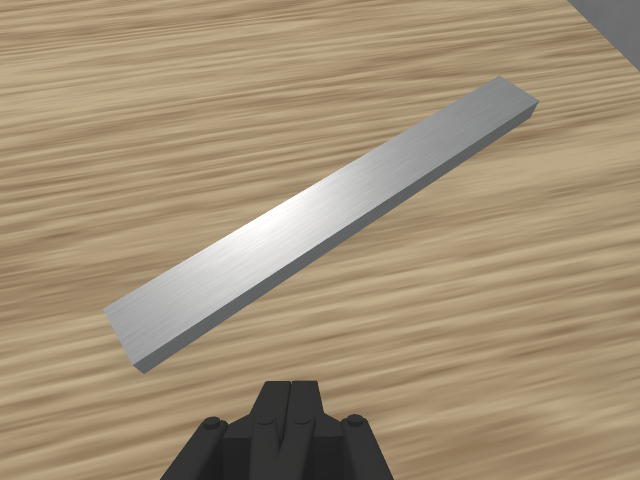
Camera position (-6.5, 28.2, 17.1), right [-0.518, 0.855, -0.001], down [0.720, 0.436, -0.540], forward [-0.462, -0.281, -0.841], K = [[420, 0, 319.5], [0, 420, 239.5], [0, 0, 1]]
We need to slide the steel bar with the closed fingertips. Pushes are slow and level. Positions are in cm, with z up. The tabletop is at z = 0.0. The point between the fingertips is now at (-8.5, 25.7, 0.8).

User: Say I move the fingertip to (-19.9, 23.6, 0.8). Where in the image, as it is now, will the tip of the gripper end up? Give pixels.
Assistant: (379, 183)

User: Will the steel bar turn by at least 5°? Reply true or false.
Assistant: false

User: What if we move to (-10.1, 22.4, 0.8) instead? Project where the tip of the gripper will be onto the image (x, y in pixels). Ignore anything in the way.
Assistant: (245, 331)

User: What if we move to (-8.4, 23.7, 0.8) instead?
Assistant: (244, 385)

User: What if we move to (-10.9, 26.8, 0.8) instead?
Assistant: (348, 369)

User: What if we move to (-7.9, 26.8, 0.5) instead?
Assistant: (305, 446)
